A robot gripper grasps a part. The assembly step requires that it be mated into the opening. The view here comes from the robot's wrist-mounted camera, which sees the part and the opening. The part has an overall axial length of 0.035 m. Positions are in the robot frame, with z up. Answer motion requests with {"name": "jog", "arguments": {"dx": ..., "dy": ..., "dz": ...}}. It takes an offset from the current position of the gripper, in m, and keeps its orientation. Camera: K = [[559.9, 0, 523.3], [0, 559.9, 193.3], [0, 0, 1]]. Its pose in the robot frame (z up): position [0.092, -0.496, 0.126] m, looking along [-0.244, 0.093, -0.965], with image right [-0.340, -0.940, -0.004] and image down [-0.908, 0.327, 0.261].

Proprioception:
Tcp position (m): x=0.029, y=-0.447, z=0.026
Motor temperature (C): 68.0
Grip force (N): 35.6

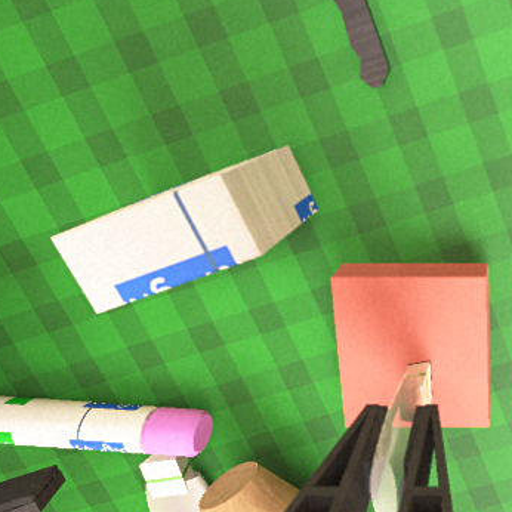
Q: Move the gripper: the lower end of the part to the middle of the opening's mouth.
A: {"name": "jog", "arguments": {"dx": 0.000, "dy": 0.000, "dz": 0.000}}
